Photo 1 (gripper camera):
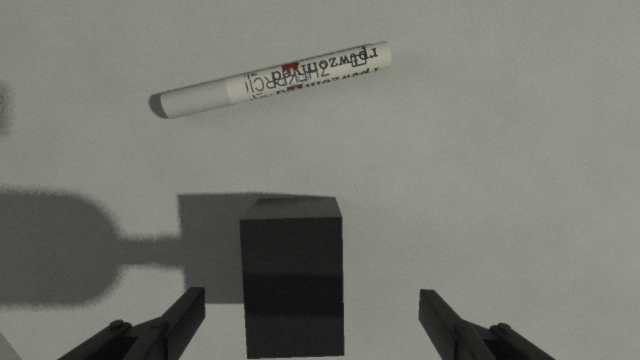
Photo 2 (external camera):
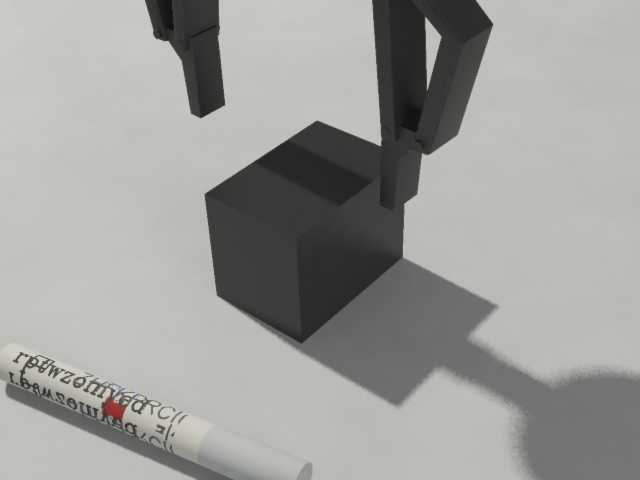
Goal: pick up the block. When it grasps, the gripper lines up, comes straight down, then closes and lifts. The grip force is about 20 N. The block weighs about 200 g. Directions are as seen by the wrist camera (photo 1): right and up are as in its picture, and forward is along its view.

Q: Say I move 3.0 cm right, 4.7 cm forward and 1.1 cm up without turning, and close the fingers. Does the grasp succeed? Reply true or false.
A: false
